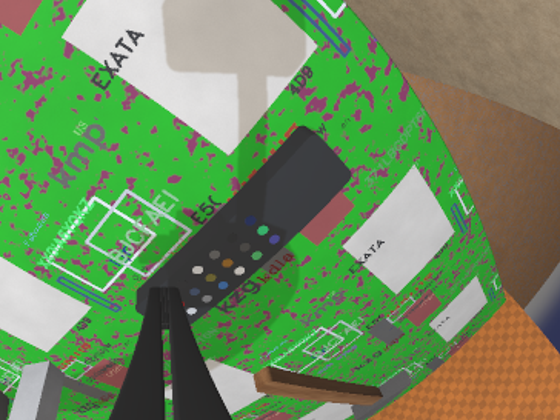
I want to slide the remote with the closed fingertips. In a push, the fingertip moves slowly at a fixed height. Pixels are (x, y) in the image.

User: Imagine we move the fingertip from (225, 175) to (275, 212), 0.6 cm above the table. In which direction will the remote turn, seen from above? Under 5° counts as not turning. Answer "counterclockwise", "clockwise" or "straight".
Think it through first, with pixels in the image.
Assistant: In the image, it goes mostly right.
The center of mass is at (237, 242).
The push's line passes above the center of mass.
Pushing right, above the center of mass, turns it clockwise.
Answer: clockwise
